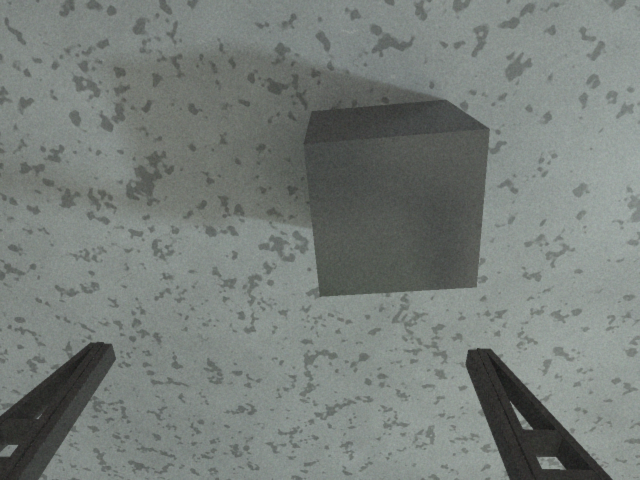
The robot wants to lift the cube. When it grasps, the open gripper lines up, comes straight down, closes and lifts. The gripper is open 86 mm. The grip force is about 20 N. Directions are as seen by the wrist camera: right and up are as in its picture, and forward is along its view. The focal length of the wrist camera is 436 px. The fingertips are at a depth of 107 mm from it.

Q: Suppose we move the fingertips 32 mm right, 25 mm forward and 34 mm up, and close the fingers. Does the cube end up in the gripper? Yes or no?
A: Yes

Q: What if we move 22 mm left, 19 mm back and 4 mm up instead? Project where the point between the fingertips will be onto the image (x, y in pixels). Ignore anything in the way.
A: (172, 359)

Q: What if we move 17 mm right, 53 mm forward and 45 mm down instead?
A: (346, 438)

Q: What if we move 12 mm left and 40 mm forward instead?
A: (262, 322)

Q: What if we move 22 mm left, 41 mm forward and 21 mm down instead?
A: (233, 382)

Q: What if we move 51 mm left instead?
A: (80, 353)

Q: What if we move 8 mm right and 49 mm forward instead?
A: (320, 317)
